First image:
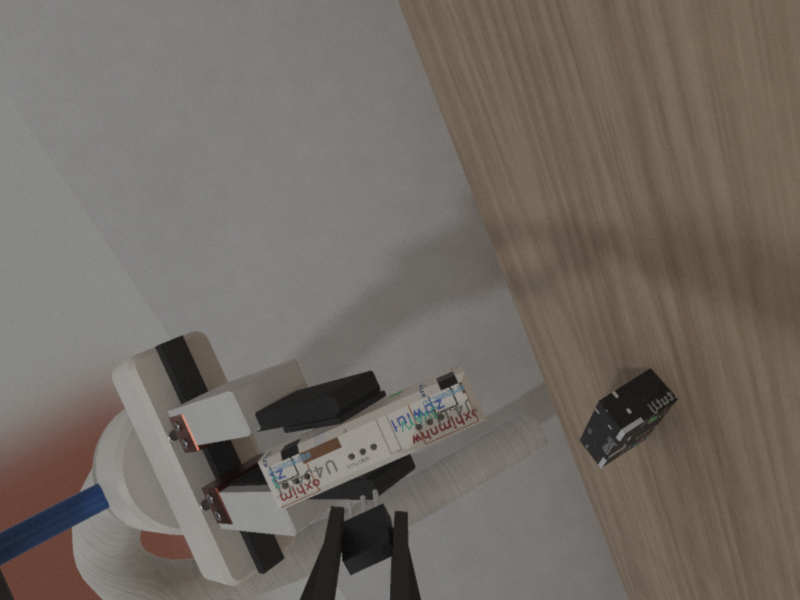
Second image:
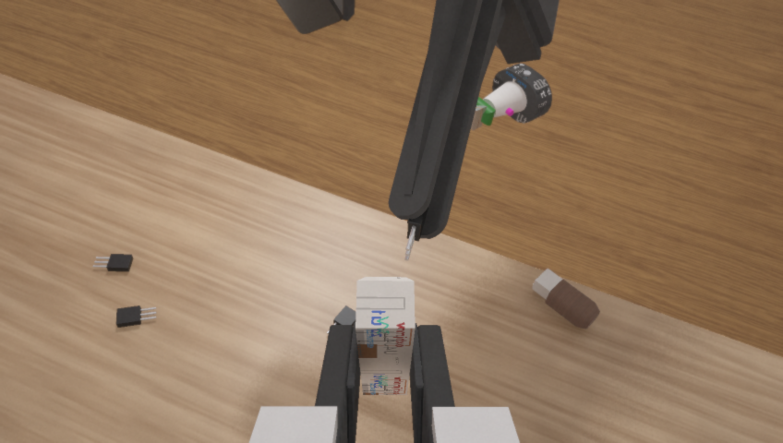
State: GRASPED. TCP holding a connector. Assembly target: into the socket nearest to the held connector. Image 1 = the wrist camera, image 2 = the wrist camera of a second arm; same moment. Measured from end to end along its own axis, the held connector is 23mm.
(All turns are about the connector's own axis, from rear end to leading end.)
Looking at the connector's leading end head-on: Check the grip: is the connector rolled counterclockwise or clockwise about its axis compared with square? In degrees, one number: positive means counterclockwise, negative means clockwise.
-28
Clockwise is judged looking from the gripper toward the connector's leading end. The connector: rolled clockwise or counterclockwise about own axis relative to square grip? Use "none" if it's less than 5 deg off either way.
Counterclockwise
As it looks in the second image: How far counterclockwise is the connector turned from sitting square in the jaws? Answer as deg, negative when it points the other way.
-28
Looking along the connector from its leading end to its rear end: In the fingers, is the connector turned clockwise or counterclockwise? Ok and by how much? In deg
Clockwise, 28 deg
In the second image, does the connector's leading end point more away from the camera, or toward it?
Toward
